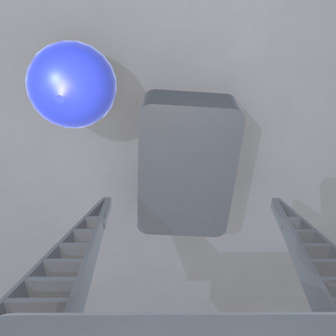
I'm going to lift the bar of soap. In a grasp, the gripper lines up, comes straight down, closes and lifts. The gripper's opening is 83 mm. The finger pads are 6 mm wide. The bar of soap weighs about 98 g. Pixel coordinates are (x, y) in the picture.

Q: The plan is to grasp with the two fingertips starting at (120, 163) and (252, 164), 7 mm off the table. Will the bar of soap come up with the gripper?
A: Yes.
